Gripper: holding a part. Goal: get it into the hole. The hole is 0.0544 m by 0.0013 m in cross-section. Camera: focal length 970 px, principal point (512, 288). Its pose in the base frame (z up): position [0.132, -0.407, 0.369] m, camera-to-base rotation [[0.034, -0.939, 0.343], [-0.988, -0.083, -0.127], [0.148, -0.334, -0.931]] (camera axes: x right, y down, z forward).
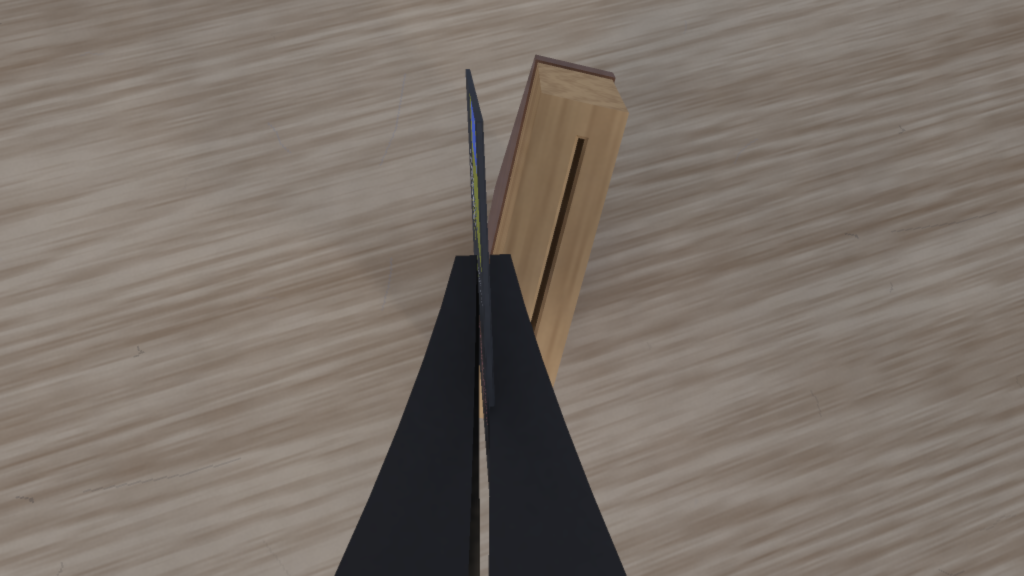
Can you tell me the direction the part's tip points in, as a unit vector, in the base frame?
[0.59, -0.04, -0.81]
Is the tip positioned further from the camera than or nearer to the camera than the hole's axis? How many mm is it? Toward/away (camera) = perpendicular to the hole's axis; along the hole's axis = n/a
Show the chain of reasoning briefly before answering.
Tip at (473, 207), hole at (549, 264)
Gap along the axis ≈ 3.8 mm
Pushed straight in, it lands at (474, 202)
Its miss has a component of 61.7 px nearer to the camera
Scale that way ≈ 4.62 px/mm
Offset = 61.7 / 4.62 = 13.4 mm
So: 13.4 mm nearer
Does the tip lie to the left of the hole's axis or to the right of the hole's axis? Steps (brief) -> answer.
Tip at (473, 207), hole at (549, 264)
Gap along the axis ≈ 3.8 mm
Pushed straight in, it lands at (474, 202)
Its miss has a component of 75.2 px to the left
Scale that way ≈ 4.88 px/mm
Offset = 75.2 / 4.88 = 15.4 mm
So: left
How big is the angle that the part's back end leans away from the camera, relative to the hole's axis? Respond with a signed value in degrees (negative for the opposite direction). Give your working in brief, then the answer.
Tip at (473, 207)
50 mm back along its center line: (480, 275)
If it were straight, that would be at (460, 308)
The difference has a component of 32.5 px nearer to the camera
At about 6.15 px/mm, that's 32.5 / 6.15 = 5.3 mm
Its back end leans asin(5.3 / 50) = 6° that way, so its tip points further from the camera
So: -6
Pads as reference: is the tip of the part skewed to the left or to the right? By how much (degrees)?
3° left
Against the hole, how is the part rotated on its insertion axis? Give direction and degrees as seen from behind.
Anticlockwise 15°
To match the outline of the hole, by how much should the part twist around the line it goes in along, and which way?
Clockwise, 15°.
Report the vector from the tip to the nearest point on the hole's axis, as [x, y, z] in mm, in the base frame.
[-9.5, -16.7, -6.7]
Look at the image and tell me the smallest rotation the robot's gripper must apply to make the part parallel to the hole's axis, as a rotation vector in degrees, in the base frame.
[-2, -6, -1]
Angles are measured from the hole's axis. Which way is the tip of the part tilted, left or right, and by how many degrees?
Left, 4 degrees
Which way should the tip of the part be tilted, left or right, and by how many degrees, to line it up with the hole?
Right, 4 degrees
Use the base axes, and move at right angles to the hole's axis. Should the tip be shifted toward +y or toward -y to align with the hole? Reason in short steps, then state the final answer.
Move to the right ≈ 15.4 mm, along [0.02, -0.99, 0.14]
Move further from the camera ≈ 13.4 mm, along [-0.74, -0.11, -0.67]
y: 15.4 × -0.99 + 13.4 × -0.11 = -16.7 mm
So: -y
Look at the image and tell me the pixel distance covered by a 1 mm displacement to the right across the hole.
4.8
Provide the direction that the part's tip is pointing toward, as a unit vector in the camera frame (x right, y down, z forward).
[-0.06, -0.28, 0.96]
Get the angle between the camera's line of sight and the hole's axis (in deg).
21
